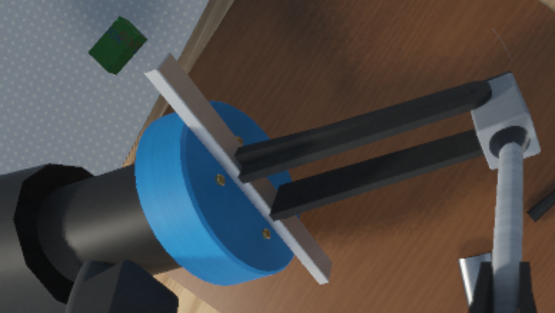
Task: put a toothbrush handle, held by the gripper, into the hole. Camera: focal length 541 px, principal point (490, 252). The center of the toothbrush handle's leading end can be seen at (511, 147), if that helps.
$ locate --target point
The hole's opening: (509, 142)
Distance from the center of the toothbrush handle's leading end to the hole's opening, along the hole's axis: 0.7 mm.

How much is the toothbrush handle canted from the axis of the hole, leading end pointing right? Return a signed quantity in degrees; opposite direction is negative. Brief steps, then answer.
Leading end at (511, 147)
50 mm back along its center line: (508, 228)
If it were straight, that would be at (539, 227)
The difference has a component of 29.8 px left
At about 2.99 px/mm, that's 29.8 / 2.99 = 10.0 mm
Its tail end leans asin(10.0 / 50) = 12° that way, so its leading end points right
Final answer: +12

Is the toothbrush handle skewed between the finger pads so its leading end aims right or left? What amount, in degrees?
right, 1°

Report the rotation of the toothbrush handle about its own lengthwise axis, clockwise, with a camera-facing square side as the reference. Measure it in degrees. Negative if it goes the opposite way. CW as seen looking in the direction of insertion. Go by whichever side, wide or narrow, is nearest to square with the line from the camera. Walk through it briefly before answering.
Across its leading end, its midline runs from (504, 148) to (518, 145)
Square to the camera, that would run from (504, 147) to (518, 147)
So it's rolled about 18° counterclockwise
Final answer: -18

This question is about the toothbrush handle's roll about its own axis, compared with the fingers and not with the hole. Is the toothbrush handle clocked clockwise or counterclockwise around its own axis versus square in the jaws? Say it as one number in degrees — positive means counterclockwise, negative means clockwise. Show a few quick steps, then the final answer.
Across its leading end, its midline runs from (504, 148) to (518, 145)
Square in the fingers, that would run from (504, 147) to (518, 147)
So it's rolled about 15° counterclockwise
Final answer: +15

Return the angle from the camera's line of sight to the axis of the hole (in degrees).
34°

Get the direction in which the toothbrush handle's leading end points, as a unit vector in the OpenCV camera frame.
[0.05, -0.69, 0.73]

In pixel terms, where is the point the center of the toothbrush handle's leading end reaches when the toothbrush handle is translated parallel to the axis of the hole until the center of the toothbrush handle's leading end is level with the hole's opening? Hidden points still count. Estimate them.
(511, 146)

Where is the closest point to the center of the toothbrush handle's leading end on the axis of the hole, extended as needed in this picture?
(510, 143)
